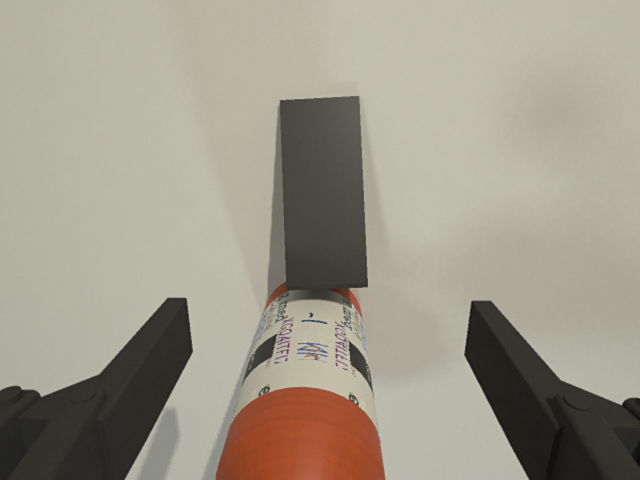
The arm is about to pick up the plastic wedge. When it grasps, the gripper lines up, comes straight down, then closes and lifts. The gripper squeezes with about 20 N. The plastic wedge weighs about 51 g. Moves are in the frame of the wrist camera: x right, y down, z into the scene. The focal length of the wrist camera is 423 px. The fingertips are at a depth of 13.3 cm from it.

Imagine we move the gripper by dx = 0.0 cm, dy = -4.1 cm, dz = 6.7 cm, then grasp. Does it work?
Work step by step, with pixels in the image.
Open fingertips: (234, 210) and (418, 211)
Their height above the table: 1.2 cm
Way in: clear.
The fingers overlap it by 1.7 cm from their tips.
Width at the pads: 3.6 cm
Once gripped, the pads press on it head-on.
Weight: about 51 g
Center of mass: (324, 212), 0.0 cm horizontally from the middle of where it's gripped
The pads can hold that.
Answer: Yes.

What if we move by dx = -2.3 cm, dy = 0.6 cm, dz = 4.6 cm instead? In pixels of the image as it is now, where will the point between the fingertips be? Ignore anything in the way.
(270, 319)

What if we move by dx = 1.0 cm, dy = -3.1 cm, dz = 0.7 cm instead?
(358, 230)
